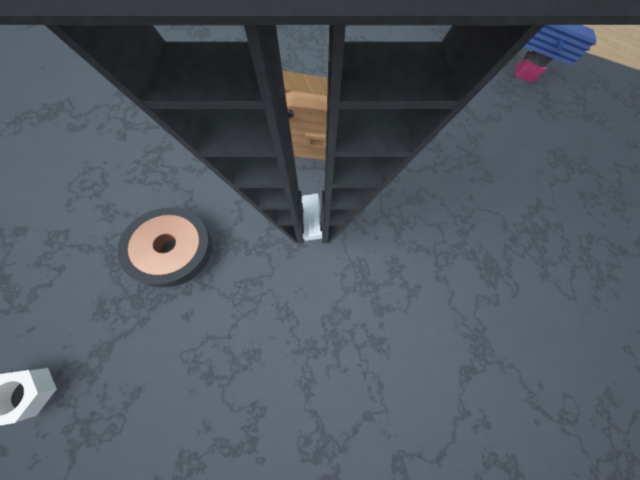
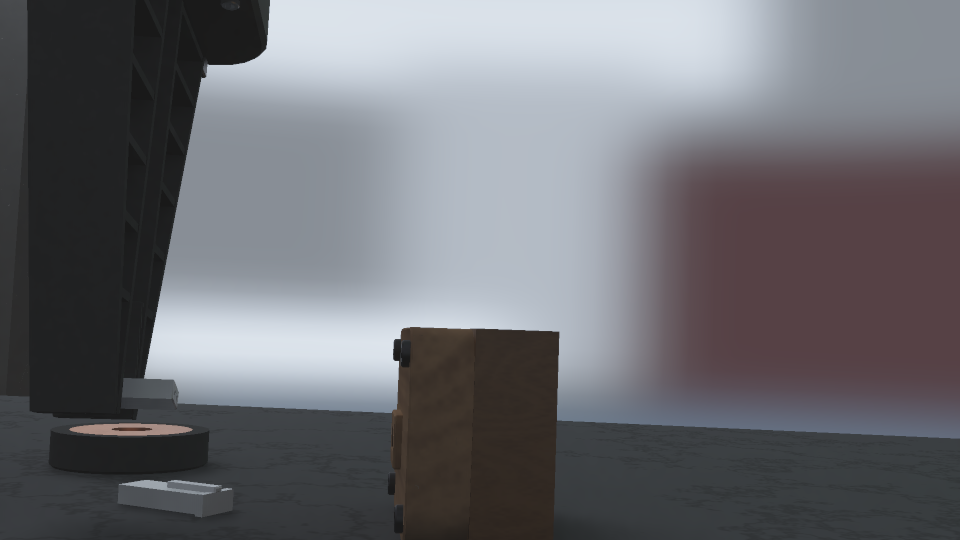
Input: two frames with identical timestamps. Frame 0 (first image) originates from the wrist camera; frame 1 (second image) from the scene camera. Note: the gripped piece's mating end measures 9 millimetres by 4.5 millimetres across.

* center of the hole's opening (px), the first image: [316, 142]
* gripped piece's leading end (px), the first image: [310, 196]
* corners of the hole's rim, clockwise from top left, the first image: [310, 139], [323, 140], [322, 145], [309, 144]
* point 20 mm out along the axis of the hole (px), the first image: [316, 165]
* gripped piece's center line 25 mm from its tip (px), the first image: [313, 235]
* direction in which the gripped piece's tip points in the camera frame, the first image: [-0.06, -0.93, 0.37]
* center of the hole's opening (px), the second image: [392, 438]
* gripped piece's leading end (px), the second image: [175, 395]
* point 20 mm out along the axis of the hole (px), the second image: [303, 436]
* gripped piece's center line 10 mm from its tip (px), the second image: [130, 393]
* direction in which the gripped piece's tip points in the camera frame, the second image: [0.98, 0.05, 0.17]
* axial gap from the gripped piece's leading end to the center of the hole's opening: 49.6 mm
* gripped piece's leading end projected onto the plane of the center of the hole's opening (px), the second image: [393, 401]
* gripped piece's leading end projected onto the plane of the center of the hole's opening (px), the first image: [310, 132]

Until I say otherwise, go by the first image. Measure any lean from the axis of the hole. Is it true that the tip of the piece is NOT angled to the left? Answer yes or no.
no

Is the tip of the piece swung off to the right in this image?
No.

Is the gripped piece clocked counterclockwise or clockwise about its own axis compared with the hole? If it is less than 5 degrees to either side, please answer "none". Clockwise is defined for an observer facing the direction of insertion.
counterclockwise

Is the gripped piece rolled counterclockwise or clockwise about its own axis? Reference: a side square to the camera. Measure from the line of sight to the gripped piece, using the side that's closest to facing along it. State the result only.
counterclockwise

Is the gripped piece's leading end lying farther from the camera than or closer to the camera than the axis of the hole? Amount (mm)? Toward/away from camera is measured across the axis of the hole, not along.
closer, 8.7 mm

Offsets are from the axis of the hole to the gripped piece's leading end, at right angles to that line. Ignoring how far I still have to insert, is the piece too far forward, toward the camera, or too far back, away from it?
It's too far forward.

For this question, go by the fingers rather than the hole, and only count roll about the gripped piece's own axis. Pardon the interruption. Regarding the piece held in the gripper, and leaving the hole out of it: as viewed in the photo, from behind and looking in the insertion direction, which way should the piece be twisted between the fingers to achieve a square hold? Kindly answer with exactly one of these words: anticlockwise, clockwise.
clockwise

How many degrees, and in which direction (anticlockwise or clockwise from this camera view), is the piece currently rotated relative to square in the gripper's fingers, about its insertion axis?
11.7°, anticlockwise

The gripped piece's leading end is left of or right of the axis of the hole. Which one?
left

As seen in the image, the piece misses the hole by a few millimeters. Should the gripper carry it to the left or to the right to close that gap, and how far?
To the right, 3.8 mm
